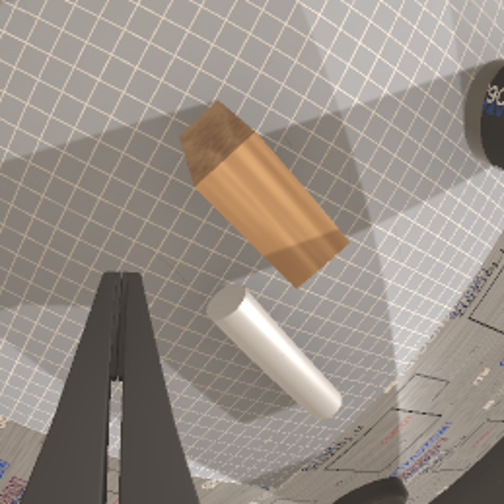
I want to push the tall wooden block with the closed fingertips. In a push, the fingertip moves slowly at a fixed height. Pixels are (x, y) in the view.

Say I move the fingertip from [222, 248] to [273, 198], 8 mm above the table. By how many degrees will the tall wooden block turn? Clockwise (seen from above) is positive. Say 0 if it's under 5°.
-21
